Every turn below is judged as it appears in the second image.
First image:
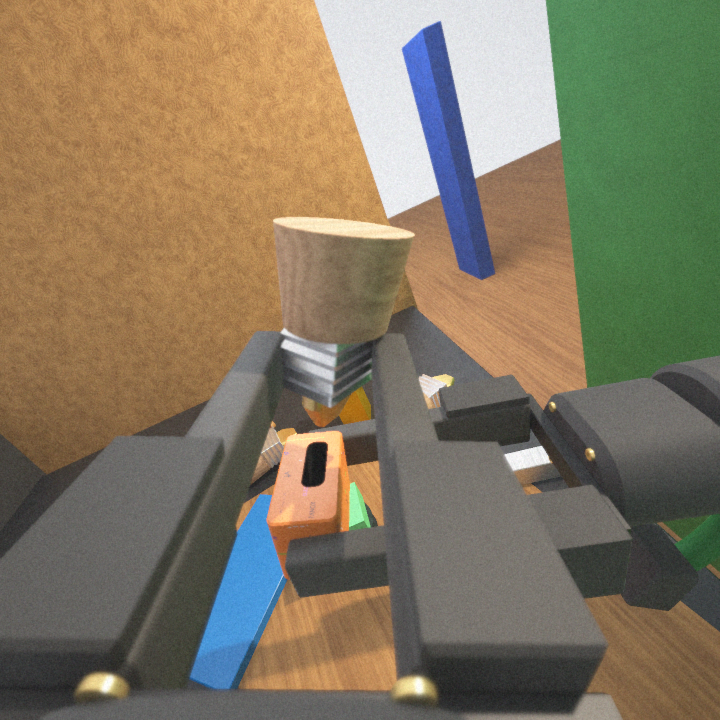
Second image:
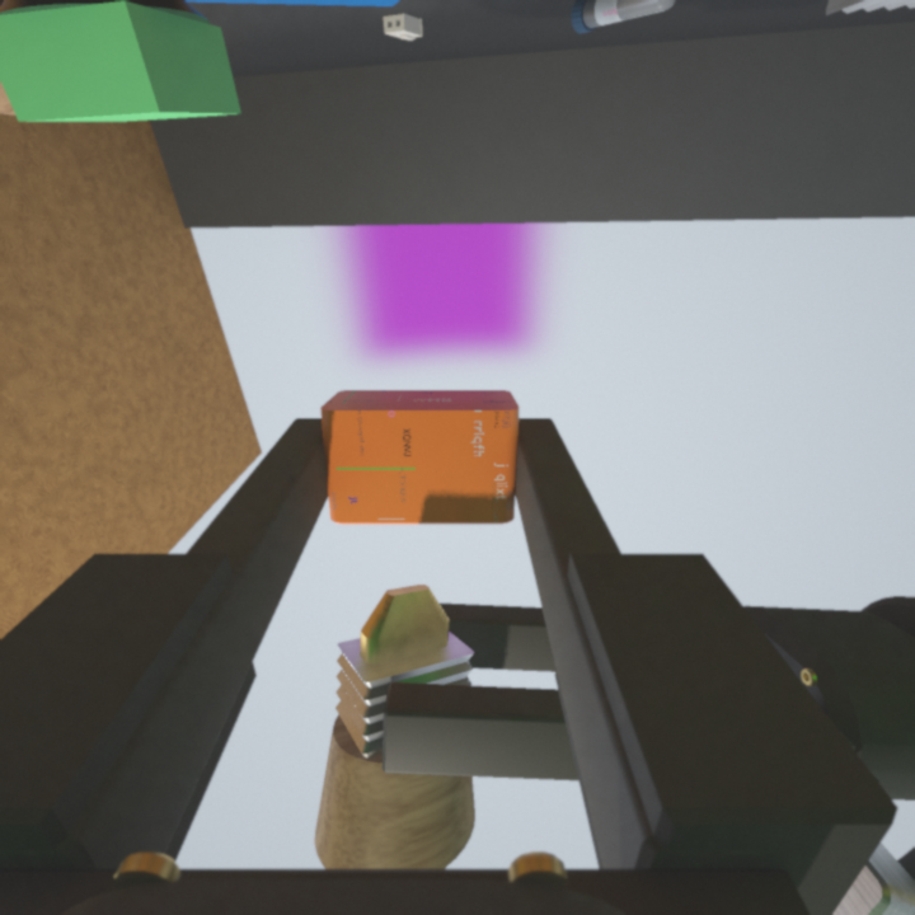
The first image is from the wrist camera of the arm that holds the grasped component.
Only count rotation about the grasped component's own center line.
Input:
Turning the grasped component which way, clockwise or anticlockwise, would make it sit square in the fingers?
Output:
Clockwise
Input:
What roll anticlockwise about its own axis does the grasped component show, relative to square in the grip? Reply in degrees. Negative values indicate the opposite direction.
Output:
31
